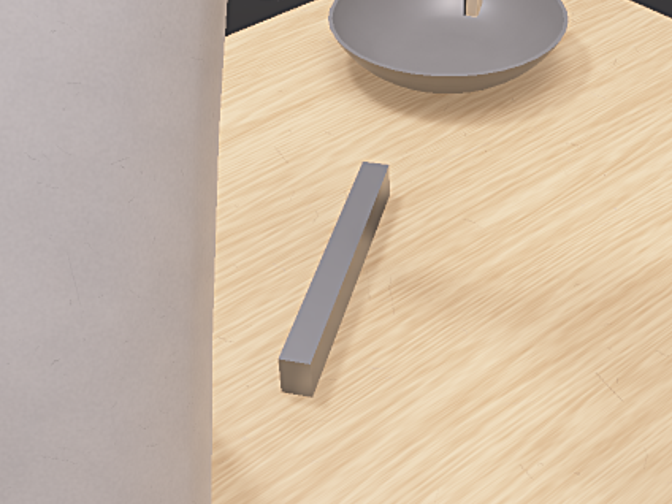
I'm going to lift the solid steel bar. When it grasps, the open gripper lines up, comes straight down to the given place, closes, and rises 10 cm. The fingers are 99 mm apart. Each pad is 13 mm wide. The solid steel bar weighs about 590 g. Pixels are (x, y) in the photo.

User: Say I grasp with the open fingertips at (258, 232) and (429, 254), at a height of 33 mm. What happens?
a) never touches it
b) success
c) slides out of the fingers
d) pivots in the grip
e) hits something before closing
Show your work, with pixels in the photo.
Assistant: Way in: clear.
Between the pads: nothing. They close 9 mm short of it.
Answer: a
